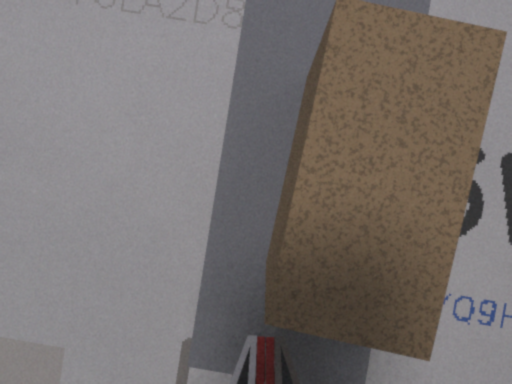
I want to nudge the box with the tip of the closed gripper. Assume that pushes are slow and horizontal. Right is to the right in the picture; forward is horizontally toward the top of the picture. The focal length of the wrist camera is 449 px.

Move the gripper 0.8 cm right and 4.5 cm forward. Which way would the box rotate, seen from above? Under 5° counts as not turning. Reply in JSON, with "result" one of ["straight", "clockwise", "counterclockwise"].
{"result": "clockwise"}
